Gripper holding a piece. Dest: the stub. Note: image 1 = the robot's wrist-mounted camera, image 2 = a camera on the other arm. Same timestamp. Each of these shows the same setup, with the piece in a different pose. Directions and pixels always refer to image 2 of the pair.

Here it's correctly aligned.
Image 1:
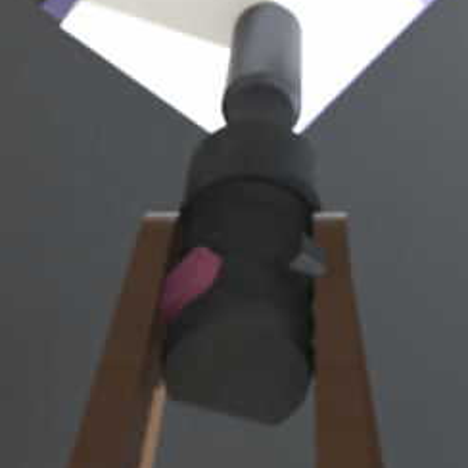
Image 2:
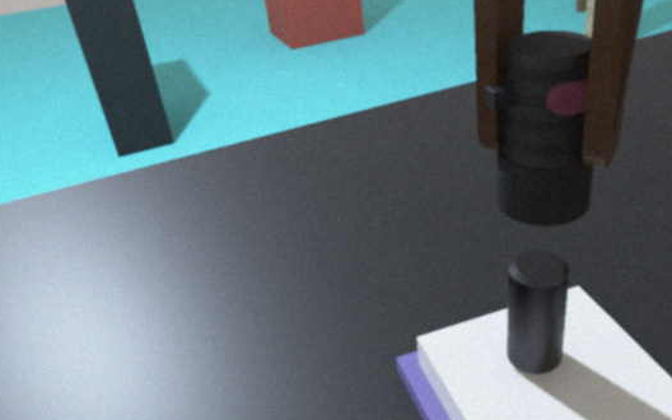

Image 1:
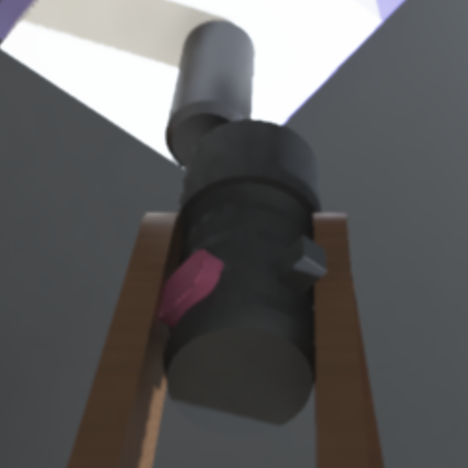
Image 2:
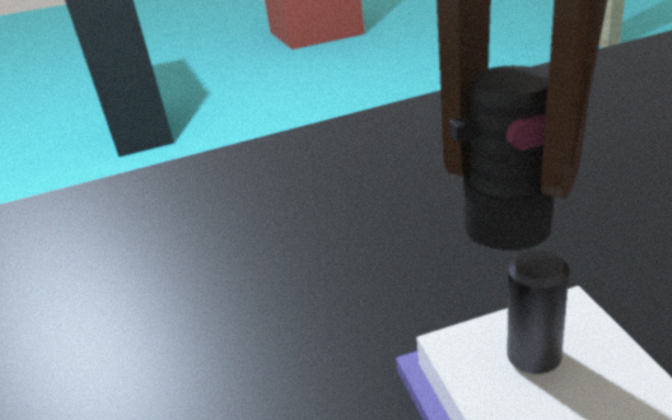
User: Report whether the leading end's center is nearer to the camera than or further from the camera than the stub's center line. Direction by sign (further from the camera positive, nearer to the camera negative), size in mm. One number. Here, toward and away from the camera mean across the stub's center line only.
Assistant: 1.6
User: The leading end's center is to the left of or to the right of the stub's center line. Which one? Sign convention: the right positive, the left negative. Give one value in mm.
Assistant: -8.3
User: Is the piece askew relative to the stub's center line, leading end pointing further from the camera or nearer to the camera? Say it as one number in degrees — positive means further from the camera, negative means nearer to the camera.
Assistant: 0.3
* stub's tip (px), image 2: [539, 264]

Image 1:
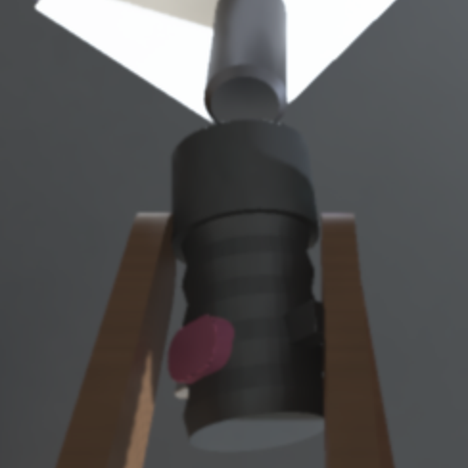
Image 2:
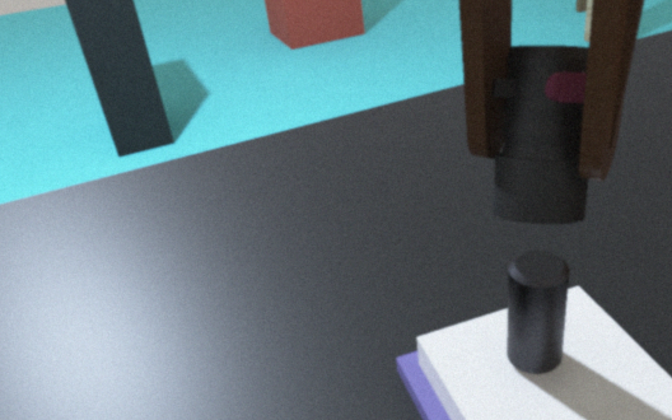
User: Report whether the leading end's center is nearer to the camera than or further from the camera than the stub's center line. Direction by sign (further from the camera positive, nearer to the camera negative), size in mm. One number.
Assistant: -2.9
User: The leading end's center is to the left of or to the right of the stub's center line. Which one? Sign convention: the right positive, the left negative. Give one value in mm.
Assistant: -0.9
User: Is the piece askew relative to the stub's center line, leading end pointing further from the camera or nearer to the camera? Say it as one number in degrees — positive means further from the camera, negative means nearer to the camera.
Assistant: -21.5
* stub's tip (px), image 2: [539, 264]
